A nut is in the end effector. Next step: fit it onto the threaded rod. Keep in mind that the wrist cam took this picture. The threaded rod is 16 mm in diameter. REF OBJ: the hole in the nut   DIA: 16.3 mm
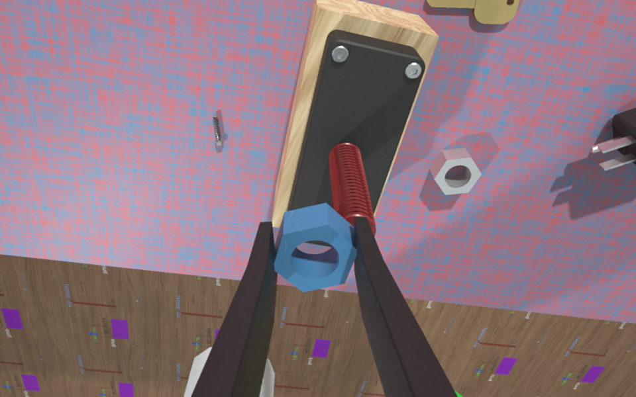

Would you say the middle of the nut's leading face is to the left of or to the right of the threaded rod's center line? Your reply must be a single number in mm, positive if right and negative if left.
-15.1
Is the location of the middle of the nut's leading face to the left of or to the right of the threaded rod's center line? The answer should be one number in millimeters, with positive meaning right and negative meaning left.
-15.1
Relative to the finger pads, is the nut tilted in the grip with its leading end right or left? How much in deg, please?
0.4 deg right
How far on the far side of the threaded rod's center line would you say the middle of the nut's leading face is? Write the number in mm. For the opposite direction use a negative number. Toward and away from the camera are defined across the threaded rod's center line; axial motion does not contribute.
-3.2
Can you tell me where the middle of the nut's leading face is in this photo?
(314, 236)
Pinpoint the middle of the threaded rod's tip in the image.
(355, 231)
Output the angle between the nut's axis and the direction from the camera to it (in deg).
35.8
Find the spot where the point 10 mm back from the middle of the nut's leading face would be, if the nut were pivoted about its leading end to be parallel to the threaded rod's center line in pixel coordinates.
(314, 254)
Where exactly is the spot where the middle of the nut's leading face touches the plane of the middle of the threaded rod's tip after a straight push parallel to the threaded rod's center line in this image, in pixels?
(314, 228)
